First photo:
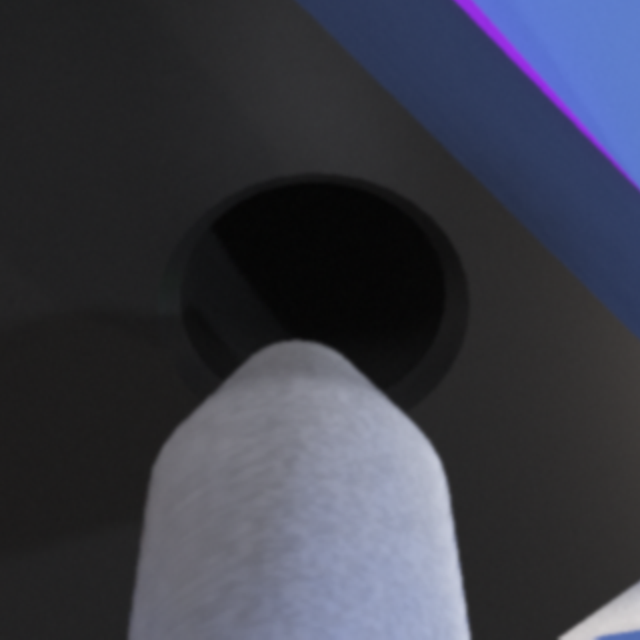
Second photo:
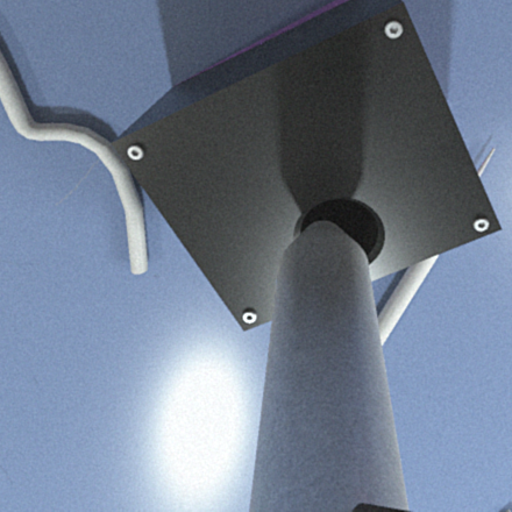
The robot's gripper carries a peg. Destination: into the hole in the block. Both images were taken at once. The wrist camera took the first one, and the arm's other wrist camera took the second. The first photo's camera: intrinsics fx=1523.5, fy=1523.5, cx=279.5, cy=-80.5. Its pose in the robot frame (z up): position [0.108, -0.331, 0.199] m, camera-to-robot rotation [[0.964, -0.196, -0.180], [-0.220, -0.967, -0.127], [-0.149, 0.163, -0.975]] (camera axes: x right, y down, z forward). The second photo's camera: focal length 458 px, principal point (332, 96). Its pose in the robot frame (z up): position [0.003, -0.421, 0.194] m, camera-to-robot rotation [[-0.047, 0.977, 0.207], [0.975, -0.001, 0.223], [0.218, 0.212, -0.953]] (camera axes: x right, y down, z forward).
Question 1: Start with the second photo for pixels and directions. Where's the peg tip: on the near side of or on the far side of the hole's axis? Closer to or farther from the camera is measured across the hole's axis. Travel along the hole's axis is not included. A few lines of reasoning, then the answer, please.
The second photo: tip at (322, 237), hole at (339, 236)
The first photo: tip at (297, 397), hole at (313, 311)
Let g be the gap along the axis, d the offset away from the second photo's camera, and s the offset to the right in the second photo
s ≈ -5.2 mm
In the second photo it looks 0.1 mm out along the axis: 0.59 g + 0.81 d + 0.02 s = 0.1
In the first photo it looks -2.0 mm across the axis (right is positive): 0.97 d - 0.23 s = -2.0
Solving: g = 4.9 mm, d = -3.3 mm
=> near side
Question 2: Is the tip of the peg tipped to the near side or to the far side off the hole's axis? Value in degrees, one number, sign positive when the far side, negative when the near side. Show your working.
If it were straight, the peg would be seen about 36° from end-on
It's seen about 35° from end-on
Its tail end leans 36 - 35 = 1° to the near side, so its tip points to the far side
=> 1
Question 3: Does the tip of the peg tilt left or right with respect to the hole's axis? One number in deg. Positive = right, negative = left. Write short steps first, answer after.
Tip at (322, 237)
50 mm back along its center line: (326, 386)
If it were straight, that would be at (318, 388)
The difference has a component of 8.1 px right
At about 4.92 px/mm, that's 8.1 / 4.92 = 1.6 mm
Its tail end leans asin(1.6 / 50) = 2° that way, so its tip points left
=> -2
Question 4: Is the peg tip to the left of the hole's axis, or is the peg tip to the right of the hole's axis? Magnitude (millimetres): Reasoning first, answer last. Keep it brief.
Tip at (322, 237), hole at (339, 236)
Gap along the axis ≈ 5.0 mm
Pushed straight in, it lands at (323, 228)
Its miss has a component of 16.3 px left
Scale that way ≈ 3.14 px/mm
Offset = 16.3 / 3.14 = 5.2 mm
=> left, 5.2 mm
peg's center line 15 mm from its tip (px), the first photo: (297, 507)
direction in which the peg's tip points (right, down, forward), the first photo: [0.01, -0.31, 0.95]
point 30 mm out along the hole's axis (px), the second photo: (341, 308)
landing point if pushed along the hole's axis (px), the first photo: (295, 364)
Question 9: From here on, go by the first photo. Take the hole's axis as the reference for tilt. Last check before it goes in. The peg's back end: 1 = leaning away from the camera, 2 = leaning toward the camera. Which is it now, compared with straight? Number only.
2
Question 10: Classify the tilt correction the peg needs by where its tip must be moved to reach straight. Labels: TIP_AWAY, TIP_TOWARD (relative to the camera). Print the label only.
TIP_TOWARD
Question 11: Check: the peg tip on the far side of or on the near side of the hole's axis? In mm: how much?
far side, 5.8 mm
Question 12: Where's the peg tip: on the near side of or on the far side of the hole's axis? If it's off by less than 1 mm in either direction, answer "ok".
far side
